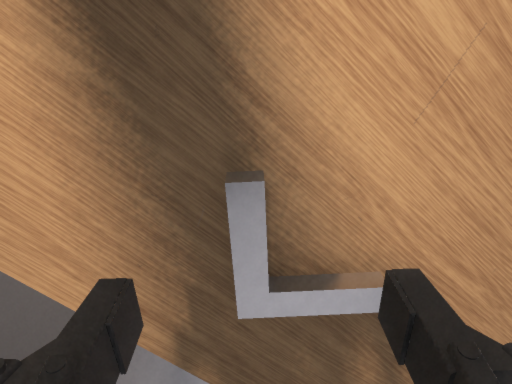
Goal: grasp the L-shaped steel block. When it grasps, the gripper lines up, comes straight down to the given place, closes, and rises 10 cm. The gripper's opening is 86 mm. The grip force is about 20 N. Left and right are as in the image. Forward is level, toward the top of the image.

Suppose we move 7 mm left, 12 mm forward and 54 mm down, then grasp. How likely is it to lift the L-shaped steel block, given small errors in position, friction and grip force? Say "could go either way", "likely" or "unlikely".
likely

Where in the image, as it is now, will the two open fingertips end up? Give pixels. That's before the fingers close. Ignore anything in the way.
(154, 201) and (332, 195)
